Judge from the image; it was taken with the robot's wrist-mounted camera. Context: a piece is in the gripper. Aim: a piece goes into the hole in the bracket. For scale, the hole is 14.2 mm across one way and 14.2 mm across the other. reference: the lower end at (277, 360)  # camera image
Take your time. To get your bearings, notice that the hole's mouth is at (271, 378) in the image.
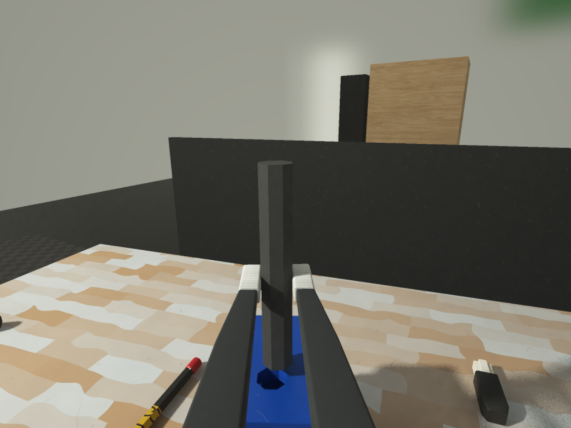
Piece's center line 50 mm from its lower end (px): (276, 265)
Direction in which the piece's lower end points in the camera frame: [0.01, 0.96, 0.28]
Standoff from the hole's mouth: 5.8 mm
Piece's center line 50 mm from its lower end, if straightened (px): (276, 265)
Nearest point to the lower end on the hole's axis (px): (271, 367)
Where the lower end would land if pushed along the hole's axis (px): (277, 370)

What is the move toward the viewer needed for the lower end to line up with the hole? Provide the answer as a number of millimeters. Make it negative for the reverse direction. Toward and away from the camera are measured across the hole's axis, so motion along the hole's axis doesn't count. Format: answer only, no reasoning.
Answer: 5.2

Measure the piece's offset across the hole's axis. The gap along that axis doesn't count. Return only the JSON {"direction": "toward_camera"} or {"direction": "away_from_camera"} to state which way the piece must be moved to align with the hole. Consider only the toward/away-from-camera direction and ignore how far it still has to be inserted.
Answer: {"direction": "toward_camera"}
